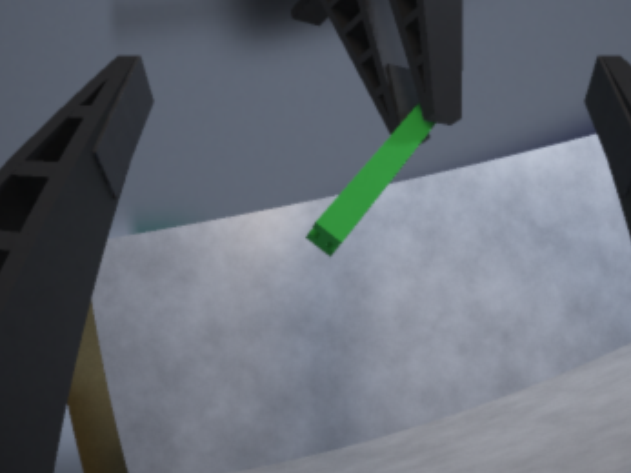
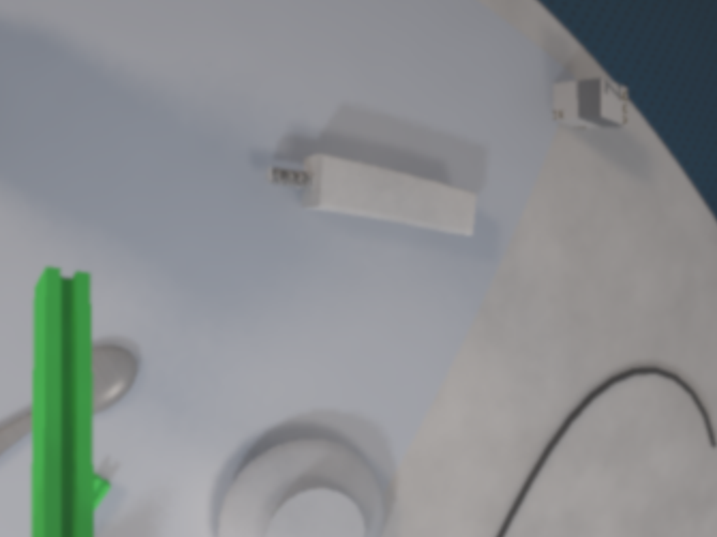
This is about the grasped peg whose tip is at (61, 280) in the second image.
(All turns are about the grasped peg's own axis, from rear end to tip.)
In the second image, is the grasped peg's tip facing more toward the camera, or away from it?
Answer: away
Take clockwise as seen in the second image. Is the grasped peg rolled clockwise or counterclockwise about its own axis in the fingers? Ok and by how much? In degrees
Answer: clockwise, 17°
